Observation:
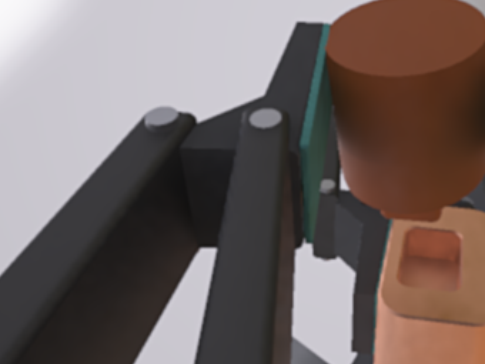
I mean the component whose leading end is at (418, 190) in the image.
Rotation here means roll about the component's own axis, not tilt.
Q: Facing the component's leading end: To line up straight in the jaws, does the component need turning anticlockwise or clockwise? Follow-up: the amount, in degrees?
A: clockwise, 12°

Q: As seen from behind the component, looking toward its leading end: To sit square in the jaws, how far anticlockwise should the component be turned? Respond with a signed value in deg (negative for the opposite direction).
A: +12

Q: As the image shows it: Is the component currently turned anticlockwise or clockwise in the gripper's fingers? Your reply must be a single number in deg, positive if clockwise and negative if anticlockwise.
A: +12
